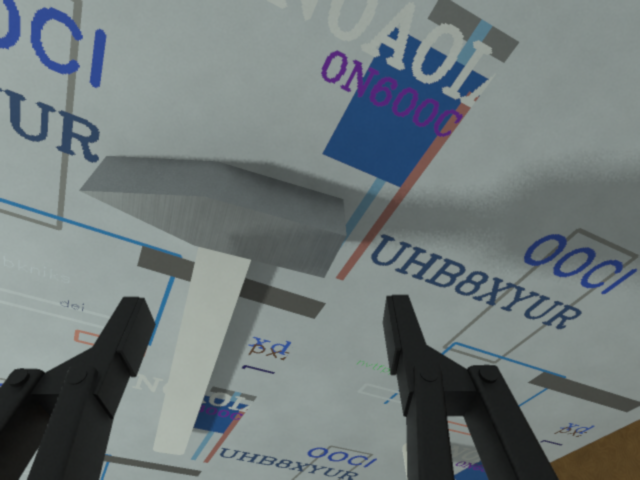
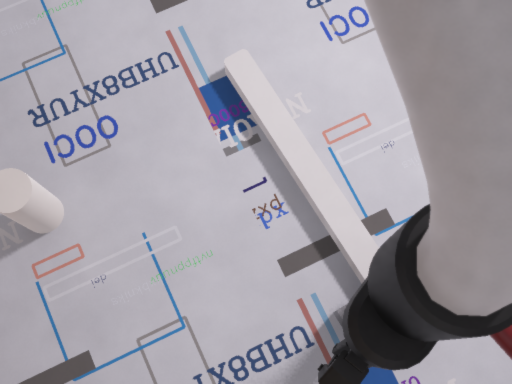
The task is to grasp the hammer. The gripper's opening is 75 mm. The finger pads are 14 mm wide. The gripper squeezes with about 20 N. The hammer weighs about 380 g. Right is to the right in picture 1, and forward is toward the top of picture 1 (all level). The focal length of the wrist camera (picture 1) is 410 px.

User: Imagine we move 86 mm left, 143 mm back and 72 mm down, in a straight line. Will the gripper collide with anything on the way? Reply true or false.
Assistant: true
